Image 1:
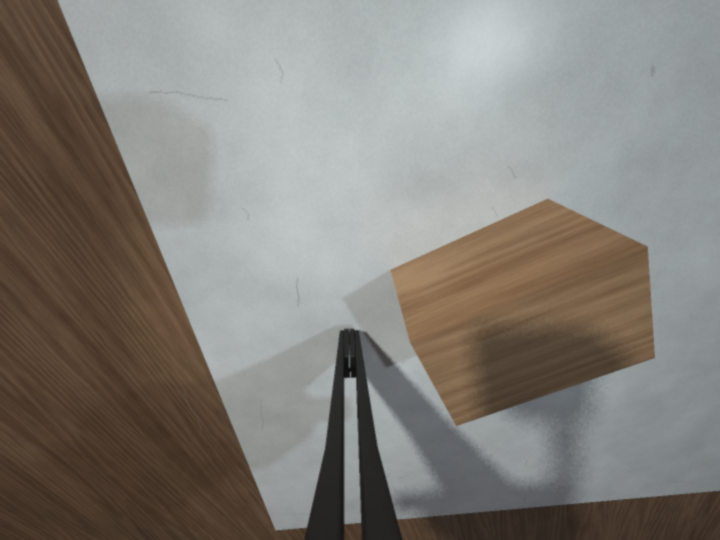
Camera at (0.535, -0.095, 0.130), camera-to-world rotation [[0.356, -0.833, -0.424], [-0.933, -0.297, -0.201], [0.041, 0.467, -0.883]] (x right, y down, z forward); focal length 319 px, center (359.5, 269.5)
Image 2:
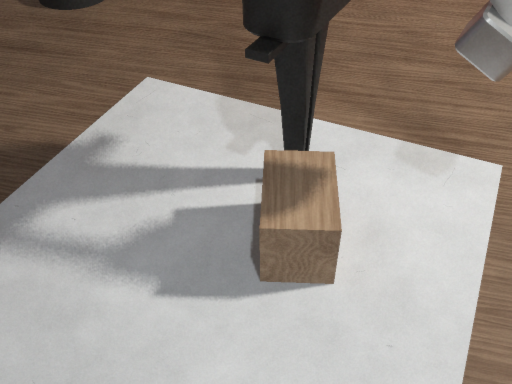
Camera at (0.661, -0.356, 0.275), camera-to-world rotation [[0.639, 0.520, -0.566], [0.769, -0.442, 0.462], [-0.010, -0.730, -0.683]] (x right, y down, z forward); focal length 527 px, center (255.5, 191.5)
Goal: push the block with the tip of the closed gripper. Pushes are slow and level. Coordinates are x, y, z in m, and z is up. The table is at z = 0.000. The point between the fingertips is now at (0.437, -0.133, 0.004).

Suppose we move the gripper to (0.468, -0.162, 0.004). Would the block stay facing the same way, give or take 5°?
Yes
